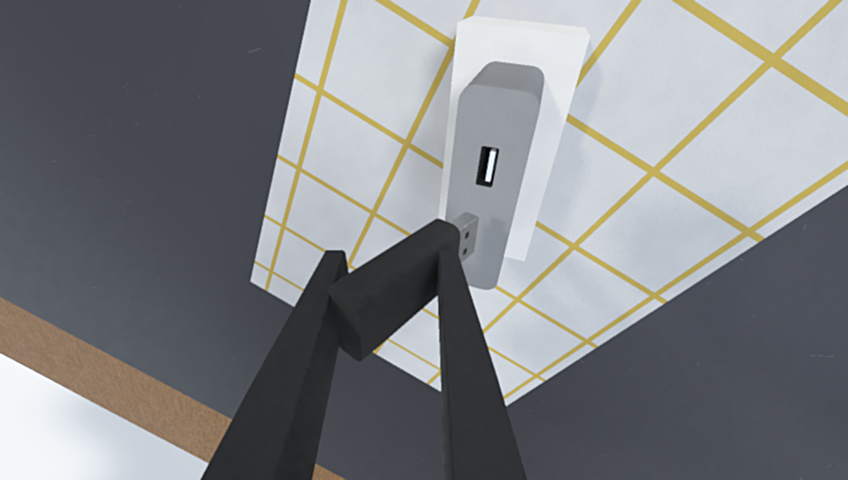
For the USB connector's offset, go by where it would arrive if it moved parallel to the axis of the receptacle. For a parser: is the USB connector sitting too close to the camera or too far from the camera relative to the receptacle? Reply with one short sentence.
It is too far from the camera.
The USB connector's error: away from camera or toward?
Away from the camera.
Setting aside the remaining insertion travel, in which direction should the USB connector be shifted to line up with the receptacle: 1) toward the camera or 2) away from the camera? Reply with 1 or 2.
1
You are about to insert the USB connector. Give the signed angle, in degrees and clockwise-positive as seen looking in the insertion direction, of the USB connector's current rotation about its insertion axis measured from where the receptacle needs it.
-3°
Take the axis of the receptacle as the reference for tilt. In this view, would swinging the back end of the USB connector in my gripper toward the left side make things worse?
Yes
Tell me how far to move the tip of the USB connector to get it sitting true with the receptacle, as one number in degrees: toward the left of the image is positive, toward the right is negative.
21°
